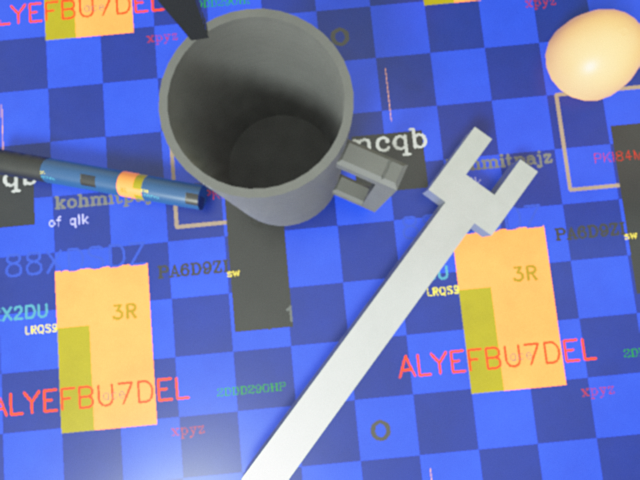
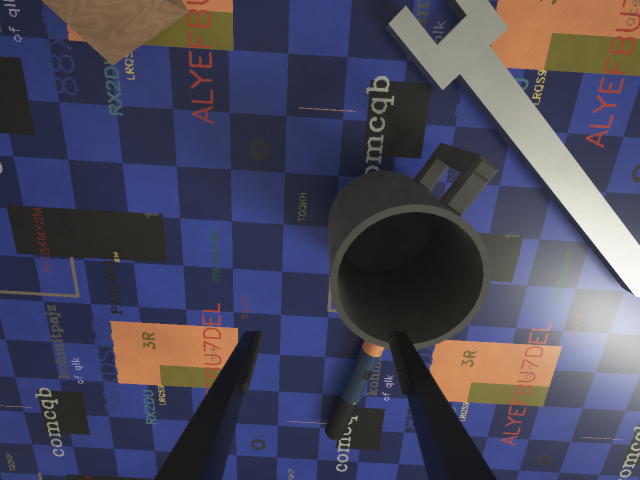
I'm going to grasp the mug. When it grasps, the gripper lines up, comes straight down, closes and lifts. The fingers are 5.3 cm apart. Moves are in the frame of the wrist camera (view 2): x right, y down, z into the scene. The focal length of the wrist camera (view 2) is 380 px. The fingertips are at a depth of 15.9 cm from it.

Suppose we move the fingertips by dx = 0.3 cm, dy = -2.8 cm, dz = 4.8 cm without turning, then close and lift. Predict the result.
It's held firmly, and lifts cleanly.

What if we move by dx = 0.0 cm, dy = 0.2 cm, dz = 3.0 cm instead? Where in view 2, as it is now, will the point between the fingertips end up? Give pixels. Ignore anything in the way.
(324, 324)

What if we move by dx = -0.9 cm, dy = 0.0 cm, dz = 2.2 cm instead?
(306, 323)

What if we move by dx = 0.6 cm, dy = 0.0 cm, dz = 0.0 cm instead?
(339, 335)

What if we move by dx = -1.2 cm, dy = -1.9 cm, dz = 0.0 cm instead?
(297, 290)

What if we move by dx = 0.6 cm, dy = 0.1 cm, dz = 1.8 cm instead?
(337, 326)

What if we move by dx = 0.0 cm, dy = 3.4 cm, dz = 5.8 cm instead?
(323, 368)

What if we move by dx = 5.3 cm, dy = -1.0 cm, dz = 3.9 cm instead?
(425, 297)

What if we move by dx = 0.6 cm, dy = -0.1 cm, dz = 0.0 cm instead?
(338, 333)
